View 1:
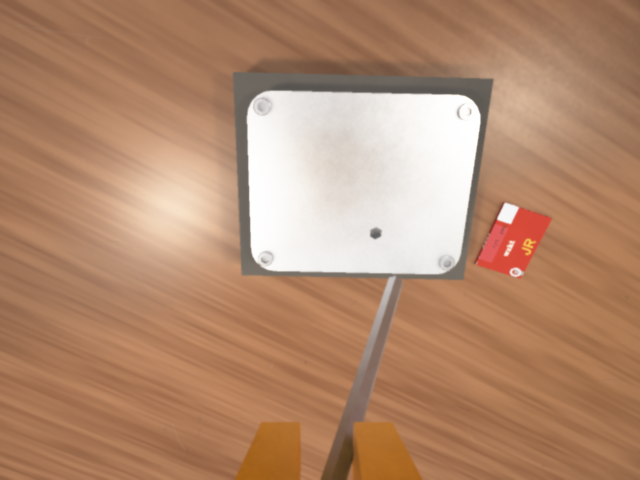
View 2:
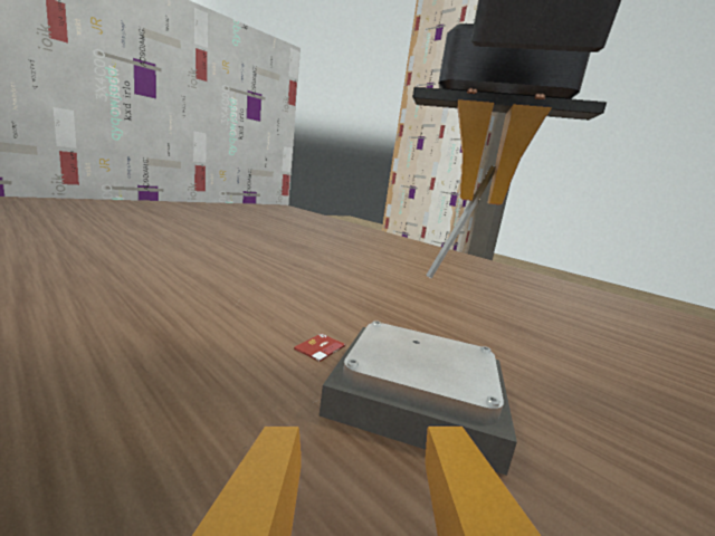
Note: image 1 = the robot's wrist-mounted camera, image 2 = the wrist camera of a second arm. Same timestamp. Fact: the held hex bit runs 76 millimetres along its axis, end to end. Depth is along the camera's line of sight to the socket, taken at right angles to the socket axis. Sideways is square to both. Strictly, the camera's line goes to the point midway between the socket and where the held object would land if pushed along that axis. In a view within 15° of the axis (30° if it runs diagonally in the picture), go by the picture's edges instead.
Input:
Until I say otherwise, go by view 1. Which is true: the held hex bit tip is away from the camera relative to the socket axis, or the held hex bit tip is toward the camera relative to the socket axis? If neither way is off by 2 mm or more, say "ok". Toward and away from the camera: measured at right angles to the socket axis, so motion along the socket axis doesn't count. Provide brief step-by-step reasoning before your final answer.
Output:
View 1: tip at (395, 281), socket at (375, 233)
View 2: tip at (428, 277), socket at (416, 342)
Let g be the gap along the axis, d the offset away from view 1's camera, and s the offset to the right in view 1
s ≈ -0.2 mm
In view 1 it looks 15.3 mm out along the axis: 0.33 g + 0.94 d = 15.3
In view 2 it looks 40.5 mm out along the axis: 0.9 g + 0.39 d - 0.17 s = 40.5
Solving: g = 44.7 mm, d = 0.6 mm
So: ok

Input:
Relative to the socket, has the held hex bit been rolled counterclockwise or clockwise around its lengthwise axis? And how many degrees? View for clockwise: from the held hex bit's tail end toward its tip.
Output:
counterclockwise, 1°

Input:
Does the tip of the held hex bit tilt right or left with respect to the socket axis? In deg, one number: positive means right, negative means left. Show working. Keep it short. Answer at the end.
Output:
Tip at (395, 281)
50 mm back along its center line: (349, 430)
If it were straight, that would be at (446, 399)
The difference has a component of 104.7 px left
At about 5.36 px/mm, that's 104.7 / 5.36 = 19.5 mm
Its tail end leans asin(19.5 / 50) = 23° that way, so its tip points right
So: 23

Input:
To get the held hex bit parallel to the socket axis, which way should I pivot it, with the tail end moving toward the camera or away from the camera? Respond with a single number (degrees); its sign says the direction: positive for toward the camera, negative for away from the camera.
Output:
4
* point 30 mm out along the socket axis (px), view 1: (387, 261)
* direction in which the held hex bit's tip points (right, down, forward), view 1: [0.33, -0.50, 0.80]
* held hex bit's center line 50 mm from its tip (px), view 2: (471, 205)
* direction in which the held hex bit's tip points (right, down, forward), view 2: [-0.49, 0.86, 0.11]
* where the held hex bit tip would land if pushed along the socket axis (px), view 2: (416, 341)
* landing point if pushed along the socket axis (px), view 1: (375, 234)
